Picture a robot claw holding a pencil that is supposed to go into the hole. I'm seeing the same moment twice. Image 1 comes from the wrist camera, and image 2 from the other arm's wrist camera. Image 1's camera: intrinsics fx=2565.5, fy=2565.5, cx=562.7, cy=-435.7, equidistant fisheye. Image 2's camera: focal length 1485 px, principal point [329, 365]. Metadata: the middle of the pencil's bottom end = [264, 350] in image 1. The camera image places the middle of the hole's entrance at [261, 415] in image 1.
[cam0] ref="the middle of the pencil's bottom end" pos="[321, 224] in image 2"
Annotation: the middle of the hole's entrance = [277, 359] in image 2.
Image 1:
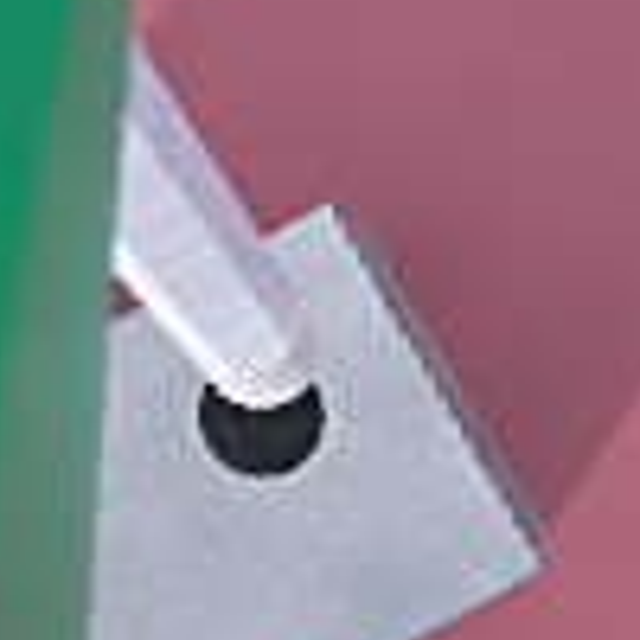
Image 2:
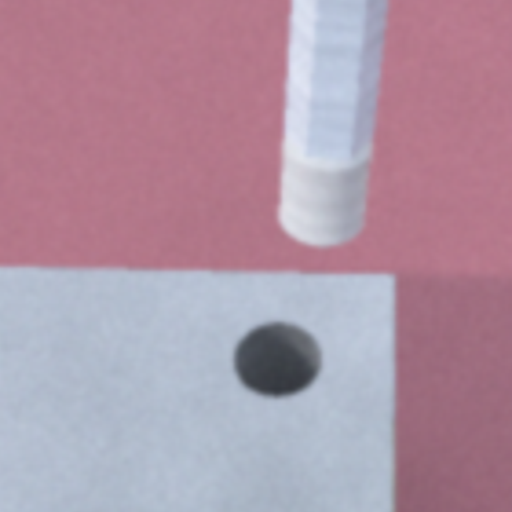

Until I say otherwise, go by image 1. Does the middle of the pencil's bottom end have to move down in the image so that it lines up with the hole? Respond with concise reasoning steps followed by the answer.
Leading end at [264, 350], hole at [261, 415]
Gap along the axis ≈ 23.6 mm
Pushed straight in, it lands at [294, 350]
Its miss has a component of 66.1 px up in the image
Scale that way ≈ 11.01 px/mm
Offset = 66.1 / 11.01 = 6.0 mm
Answer: Yes
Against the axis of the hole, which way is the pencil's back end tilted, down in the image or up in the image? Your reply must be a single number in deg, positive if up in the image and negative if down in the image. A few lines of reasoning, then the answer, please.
Leading end at [264, 350]
30 mm back along its center line: [193, 257]
If it were straight, that would be at [214, 351]
The difference has a component of 93.6 px up in the image
At about 14.25 px/mm, that's 93.6 / 14.25 = 6.6 mm
Its back end leans asin(6.6 / 30) = 13° that way, so its leading end points down in the image
Answer: +13
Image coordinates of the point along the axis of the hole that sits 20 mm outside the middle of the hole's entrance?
[233, 422]
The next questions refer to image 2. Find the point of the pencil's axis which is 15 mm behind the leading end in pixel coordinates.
[330, 118]
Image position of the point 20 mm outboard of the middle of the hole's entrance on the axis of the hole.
[272, 267]
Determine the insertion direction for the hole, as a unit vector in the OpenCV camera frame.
[0.00, 0.53, 0.85]
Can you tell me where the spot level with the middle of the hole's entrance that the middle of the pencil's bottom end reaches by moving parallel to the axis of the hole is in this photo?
[322, 336]
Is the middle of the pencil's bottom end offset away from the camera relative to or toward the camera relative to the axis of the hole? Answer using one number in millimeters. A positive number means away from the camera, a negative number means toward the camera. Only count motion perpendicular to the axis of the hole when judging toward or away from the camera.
+3.3
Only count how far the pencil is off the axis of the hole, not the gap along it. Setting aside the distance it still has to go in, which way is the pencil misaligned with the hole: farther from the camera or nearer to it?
Farther
